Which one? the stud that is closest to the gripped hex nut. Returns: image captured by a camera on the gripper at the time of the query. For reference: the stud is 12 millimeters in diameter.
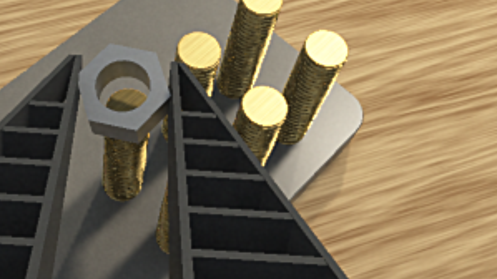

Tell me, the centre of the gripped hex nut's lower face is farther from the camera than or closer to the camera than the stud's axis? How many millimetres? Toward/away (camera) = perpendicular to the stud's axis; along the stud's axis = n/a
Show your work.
Lower end at [125, 101], stud at [129, 108]
Gap along the axis ≈ 3.2 mm
Pushed straight on, it lands at [125, 107]
Its miss has a component of 0.5 px farther from the camera
Scale that way ≈ 3.63 px/mm
Offset = 0.5 / 3.63 = 0.1 mm
=> 0.1 mm farther
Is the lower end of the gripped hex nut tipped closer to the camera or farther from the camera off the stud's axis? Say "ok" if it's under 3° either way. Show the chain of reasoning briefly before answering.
Lower end at [125, 101]
10 mm back along its center line: [122, 86]
If it were straight, that would be at [127, 80]
The difference has a component of 5.8 px closer to the camera
At about 3.8 px/mm, that's 5.8 / 3.8 = 1.5 mm
Its upper end leans asin(1.5 / 10) = 9° that way, so its lower end points farther from the camera
=> farther
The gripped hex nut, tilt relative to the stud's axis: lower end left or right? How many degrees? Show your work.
Lower end at [125, 101]
10 mm back along its center line: [122, 86]
If it were straight, that would be at [127, 80]
The difference has a component of 4.1 px left
At about 4.4 px/mm, that's 4.1 / 4.4 = 0.9 mm
Its upper end leans asin(0.9 / 10) = 5° that way, so its lower end points right
=> 5° right
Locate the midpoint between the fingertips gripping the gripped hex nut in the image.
[125, 74]
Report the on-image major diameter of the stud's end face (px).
47
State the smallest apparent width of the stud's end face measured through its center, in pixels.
42
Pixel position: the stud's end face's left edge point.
[105, 106]
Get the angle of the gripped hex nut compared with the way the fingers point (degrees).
54
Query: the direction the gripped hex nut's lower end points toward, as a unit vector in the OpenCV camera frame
[0.04, 0.41, 0.91]
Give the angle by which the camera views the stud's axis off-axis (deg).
28
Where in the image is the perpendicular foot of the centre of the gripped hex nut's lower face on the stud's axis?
[129, 102]
